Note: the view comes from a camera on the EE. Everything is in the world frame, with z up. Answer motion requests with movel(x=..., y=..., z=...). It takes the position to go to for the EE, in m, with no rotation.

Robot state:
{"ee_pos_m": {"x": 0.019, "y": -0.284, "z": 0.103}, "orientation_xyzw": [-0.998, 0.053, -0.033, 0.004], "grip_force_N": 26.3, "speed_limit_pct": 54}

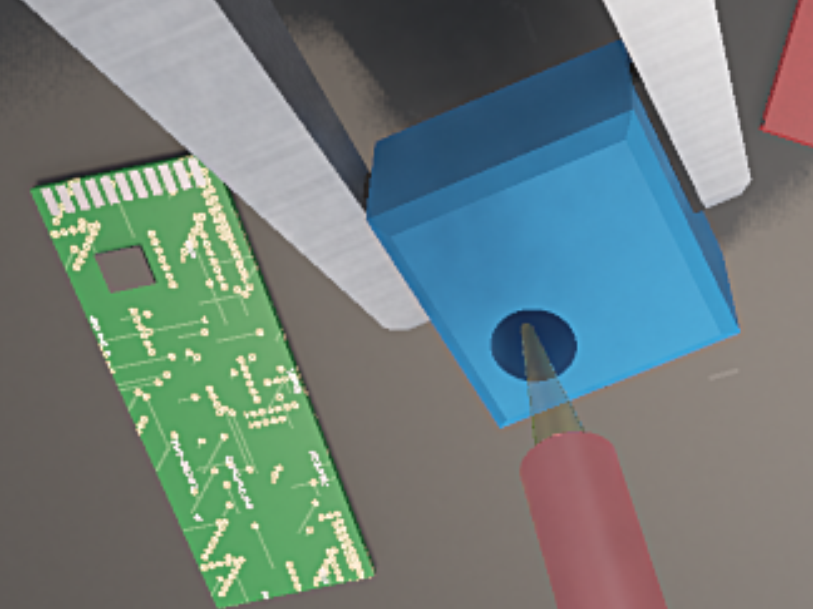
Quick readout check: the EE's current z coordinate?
0.103
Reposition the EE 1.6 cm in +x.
movel(x=0.035, y=-0.284, z=0.103)
